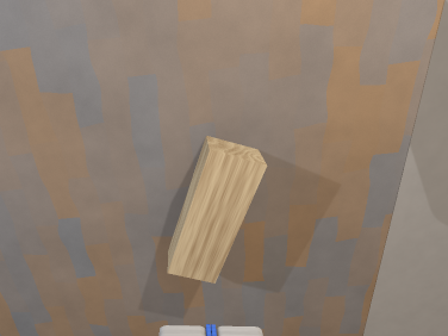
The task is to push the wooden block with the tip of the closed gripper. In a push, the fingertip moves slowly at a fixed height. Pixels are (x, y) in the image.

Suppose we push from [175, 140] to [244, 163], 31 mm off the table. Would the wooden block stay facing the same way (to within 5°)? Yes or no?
No
